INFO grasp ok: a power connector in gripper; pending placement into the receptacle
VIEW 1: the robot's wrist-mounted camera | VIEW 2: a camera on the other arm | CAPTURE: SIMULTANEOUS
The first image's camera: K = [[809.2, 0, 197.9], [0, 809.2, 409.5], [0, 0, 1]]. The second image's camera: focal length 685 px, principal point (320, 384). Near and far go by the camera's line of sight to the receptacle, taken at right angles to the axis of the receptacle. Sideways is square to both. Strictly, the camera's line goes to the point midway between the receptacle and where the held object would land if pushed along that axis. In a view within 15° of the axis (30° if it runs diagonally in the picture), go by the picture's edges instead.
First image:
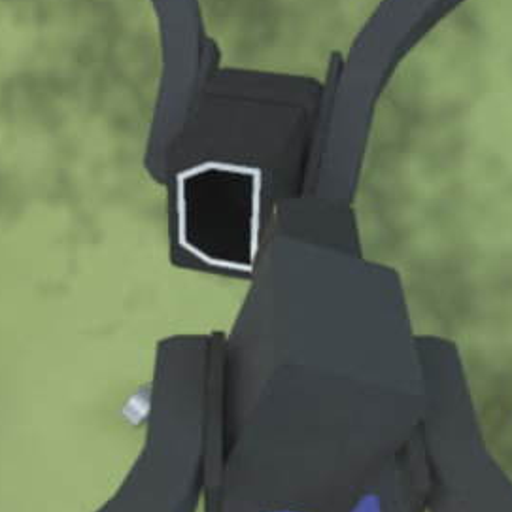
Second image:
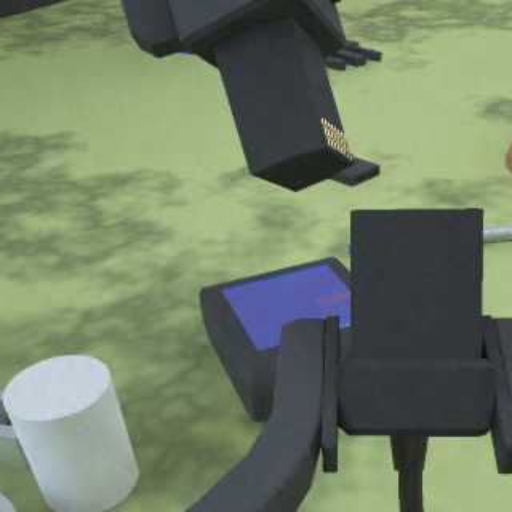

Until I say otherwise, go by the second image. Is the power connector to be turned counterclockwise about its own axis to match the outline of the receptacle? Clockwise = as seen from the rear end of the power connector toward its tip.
Yes
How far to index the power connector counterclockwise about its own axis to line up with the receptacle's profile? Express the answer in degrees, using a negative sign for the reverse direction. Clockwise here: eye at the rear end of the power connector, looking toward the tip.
17.9
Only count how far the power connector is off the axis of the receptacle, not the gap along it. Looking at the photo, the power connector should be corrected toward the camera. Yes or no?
No
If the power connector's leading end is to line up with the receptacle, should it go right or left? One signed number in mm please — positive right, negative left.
13
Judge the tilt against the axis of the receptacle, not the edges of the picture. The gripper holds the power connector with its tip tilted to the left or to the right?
The tip is tilted to the right.
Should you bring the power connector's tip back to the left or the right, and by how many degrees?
The left, 16.6°
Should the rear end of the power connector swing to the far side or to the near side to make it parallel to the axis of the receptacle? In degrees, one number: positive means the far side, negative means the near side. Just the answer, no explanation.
-1.7
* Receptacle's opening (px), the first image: (217, 216)
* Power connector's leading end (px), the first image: (297, 241)
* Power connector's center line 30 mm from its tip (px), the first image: (310, 395)
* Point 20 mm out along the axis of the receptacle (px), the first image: (170, 291)
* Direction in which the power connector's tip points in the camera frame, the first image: [0.04, -0.71, 0.71]
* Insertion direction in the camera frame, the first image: [0.33, -0.65, 0.69]
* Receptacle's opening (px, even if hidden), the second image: (410, 223)
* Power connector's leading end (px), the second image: (307, 171)
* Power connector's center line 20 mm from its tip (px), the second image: (263, 22)
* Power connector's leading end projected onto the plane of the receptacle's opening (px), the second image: (307, 221)
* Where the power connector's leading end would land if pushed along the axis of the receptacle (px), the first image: (309, 217)
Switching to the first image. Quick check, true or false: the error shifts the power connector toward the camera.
True
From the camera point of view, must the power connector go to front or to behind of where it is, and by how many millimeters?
To behind, 7 mm
